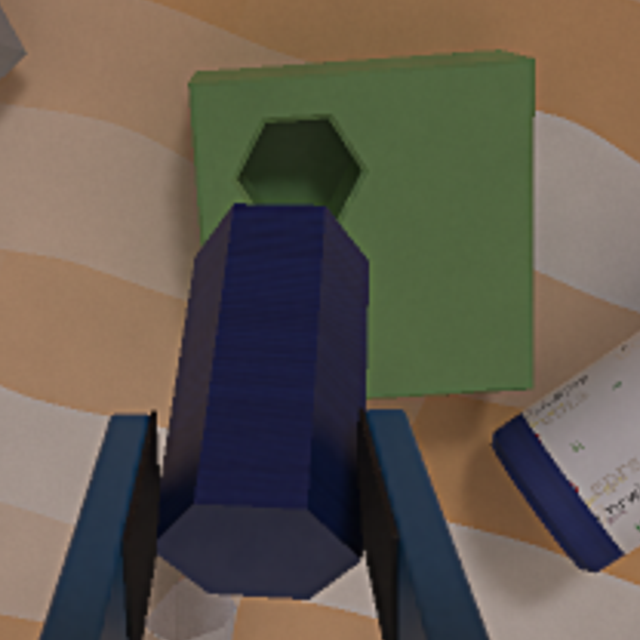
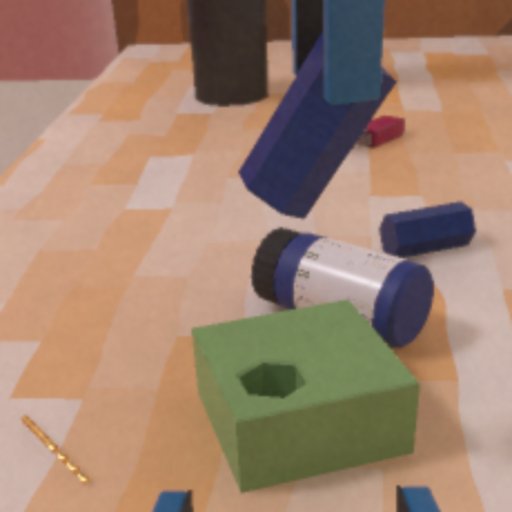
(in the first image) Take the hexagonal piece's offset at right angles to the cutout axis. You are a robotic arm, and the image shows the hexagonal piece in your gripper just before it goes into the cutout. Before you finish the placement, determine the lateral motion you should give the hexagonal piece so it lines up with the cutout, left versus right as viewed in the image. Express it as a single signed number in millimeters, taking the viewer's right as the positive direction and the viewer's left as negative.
+5.1 mm
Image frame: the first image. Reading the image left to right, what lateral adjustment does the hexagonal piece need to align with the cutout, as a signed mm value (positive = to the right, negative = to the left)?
+5.1 mm
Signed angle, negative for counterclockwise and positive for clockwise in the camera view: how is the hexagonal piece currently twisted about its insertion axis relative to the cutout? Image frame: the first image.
2°
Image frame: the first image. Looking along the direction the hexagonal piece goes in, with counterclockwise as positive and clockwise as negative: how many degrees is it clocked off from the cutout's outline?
-2°
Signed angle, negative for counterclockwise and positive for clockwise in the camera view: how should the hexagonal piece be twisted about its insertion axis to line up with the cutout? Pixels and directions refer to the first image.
-2°
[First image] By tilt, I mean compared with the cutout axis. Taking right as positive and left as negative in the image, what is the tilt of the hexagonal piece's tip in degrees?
5°
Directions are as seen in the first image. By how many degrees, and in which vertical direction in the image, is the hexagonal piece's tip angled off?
34° up
